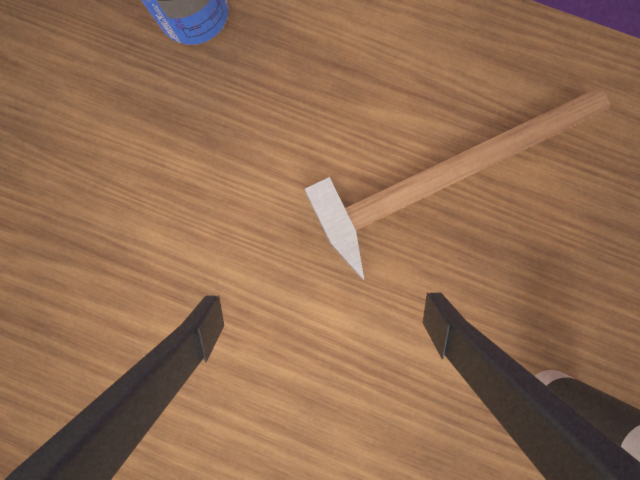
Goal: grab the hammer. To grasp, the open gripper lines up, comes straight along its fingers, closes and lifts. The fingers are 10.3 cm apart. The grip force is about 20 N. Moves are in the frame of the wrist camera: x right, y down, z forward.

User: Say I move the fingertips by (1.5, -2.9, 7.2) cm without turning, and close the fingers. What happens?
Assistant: The fingers miss it, and close on air.

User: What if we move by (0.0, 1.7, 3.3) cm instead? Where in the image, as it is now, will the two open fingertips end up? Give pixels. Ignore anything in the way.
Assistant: (240, 324) and (404, 321)

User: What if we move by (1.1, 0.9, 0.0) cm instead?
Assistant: (244, 328) and (446, 325)
